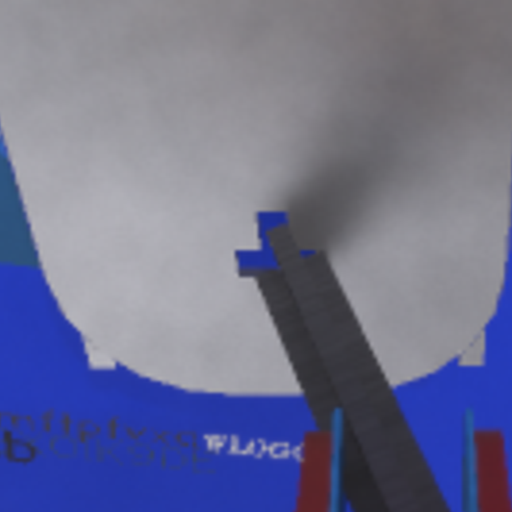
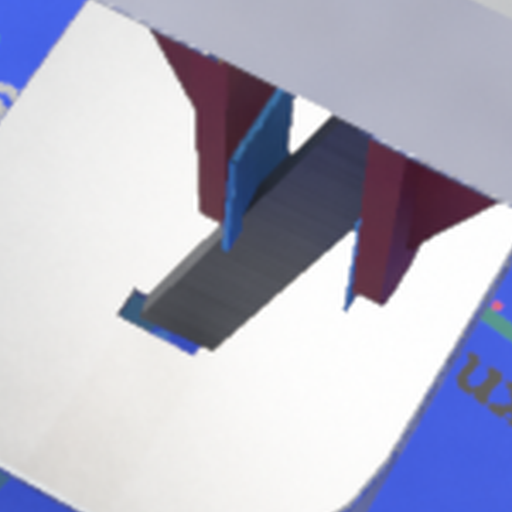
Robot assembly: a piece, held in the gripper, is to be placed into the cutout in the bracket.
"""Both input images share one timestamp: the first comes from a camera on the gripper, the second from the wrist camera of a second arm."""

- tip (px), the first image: [285, 254]
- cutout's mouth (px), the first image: [274, 245]
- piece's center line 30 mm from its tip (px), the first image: [374, 449]
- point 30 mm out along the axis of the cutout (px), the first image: [254, 450]
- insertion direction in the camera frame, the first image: [-0.02, -0.75, 0.66]
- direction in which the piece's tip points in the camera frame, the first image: [-0.35, -0.70, 0.62]
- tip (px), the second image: [189, 299]
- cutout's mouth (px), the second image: [177, 301]
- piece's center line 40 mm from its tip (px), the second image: [337, 161]
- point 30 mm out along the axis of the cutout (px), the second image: [187, 145]
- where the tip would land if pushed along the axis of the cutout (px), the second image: [189, 307]
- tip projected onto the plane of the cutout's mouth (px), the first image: [286, 244]

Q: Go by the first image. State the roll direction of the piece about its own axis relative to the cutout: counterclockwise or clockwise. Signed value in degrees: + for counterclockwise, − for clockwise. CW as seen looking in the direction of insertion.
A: 11

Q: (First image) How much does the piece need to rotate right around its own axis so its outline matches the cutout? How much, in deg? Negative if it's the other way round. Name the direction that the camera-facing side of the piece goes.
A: 11

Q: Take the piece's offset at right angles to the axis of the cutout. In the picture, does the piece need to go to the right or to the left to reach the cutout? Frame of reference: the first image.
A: It needs to go to the left.

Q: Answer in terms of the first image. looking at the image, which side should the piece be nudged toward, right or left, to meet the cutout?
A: left
